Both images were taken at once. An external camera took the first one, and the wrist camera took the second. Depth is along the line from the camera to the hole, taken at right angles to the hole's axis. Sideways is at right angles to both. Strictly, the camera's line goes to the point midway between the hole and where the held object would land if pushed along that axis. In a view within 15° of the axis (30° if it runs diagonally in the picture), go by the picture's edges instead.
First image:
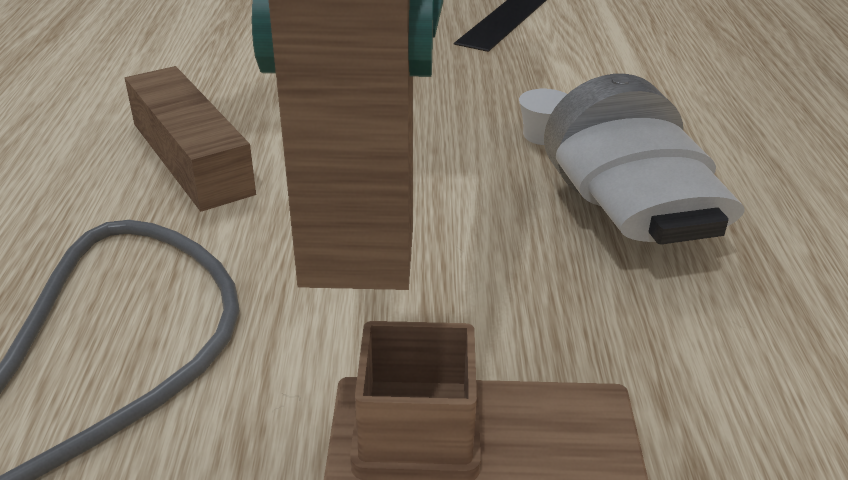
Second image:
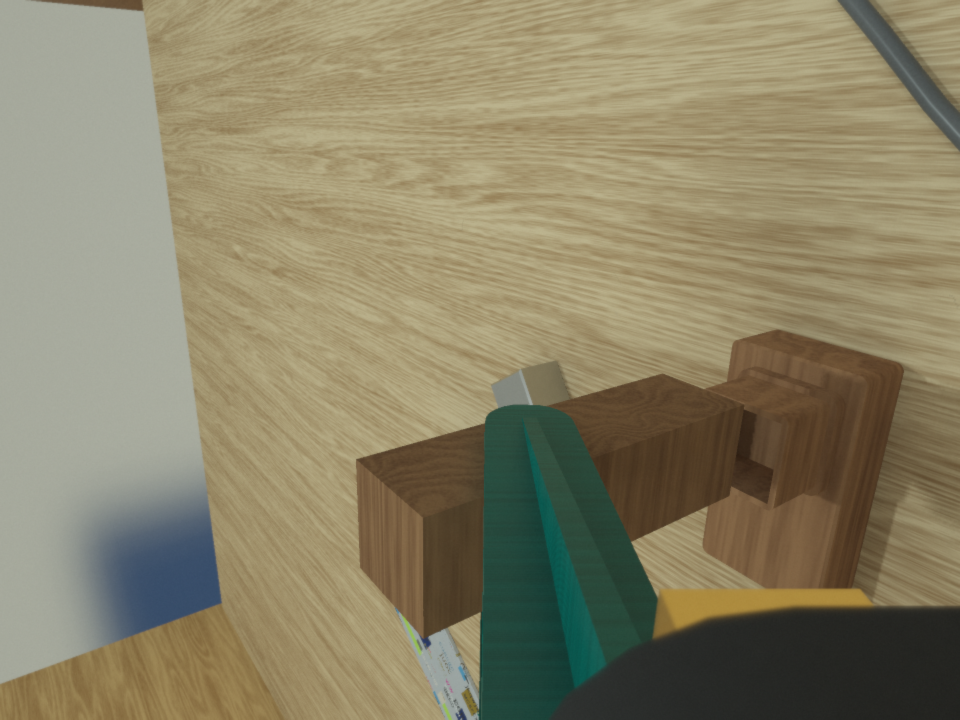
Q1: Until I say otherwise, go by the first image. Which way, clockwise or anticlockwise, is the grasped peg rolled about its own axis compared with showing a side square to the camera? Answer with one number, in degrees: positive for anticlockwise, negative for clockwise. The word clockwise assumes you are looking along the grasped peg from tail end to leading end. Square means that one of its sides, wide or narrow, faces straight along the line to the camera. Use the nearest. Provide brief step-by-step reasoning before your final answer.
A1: Across its leading end, its midline runs from [305, 254] to [411, 256]
Square to the camera, that would run from [304, 258] to [410, 253]
So it's rolled about 7° clockwise
Answer: -7

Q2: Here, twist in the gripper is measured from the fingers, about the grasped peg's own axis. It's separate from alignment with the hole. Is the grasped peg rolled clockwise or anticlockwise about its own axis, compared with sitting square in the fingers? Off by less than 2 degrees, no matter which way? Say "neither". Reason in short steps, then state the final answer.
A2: Across its leading end, its midline runs from [305, 254] to [411, 256]
Square in the fingers, that would run from [305, 254] to [411, 256]
So it's rolled about 0°
Answer: neither

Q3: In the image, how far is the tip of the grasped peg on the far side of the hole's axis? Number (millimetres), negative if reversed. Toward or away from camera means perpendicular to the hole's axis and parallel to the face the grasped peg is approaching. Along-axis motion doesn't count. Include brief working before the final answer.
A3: The first image: leading end at [358, 255], hole at [417, 360]
The second image: leading end at [695, 432], hole at [735, 447]
Let g be the gap along the axis, d the offset away from the first image's camera, and s the offset to the right in the first image
s ≈ -14.1 mm
In the first image it looks 24.6 mm out along the axis: 0.72 g + 0.69 d + 0.03 s = 24.6
In the second image it looks 7.6 mm out along the axis: 0.63 g - 0.62 d + 0.47 s = 7.6
Solving: g = 28.7 mm, d = 6.3 mm
Answer: +6.3

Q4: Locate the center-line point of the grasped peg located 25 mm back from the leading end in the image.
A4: [353, 164]

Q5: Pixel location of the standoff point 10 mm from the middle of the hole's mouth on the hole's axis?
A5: [417, 330]

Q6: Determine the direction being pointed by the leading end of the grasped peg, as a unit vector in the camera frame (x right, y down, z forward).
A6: [-0.01, 0.81, 0.58]

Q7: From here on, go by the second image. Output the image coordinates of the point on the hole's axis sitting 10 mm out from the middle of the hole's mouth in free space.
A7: [714, 456]

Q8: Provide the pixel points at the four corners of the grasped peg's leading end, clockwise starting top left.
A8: [662, 373], [744, 404], [729, 496], [652, 457]

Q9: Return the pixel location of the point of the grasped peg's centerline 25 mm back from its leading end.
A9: [629, 457]

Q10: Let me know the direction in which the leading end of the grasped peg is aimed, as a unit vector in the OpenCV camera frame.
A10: [0.81, -0.17, 0.56]

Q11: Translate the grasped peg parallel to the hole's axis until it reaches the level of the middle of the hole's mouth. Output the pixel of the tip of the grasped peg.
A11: [759, 409]

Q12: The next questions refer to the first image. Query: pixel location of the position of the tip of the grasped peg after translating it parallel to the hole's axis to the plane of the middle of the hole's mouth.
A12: [361, 344]
